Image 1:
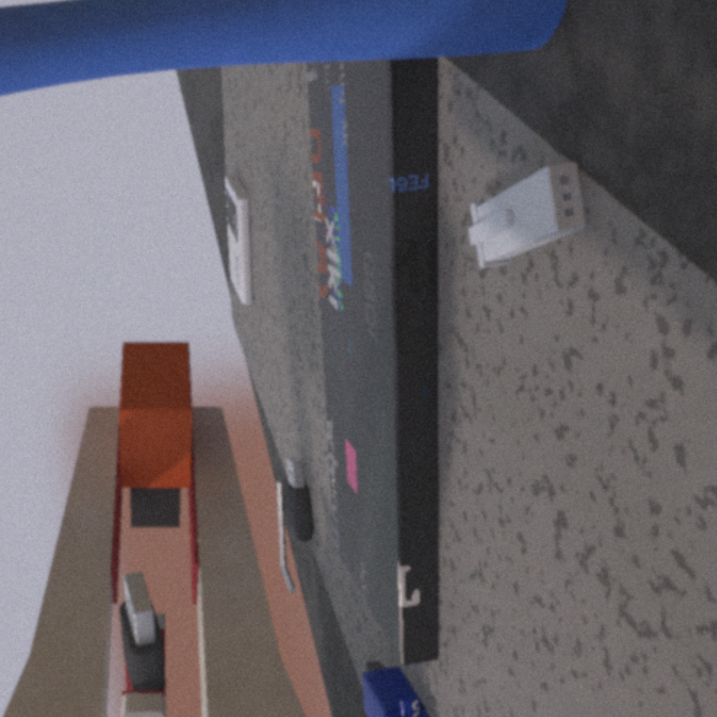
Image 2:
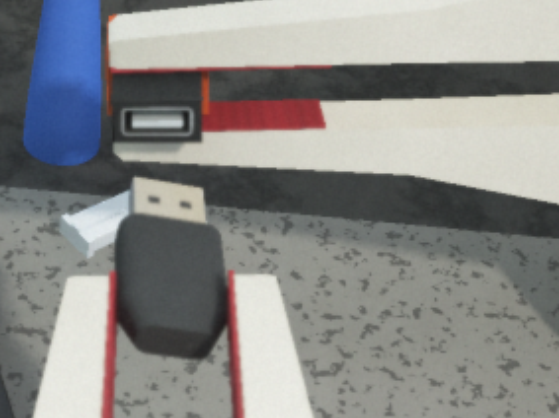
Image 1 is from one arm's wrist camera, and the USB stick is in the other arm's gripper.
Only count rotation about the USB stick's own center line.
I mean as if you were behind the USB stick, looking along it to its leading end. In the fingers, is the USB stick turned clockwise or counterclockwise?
Clockwise
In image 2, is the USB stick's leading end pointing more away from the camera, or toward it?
Away
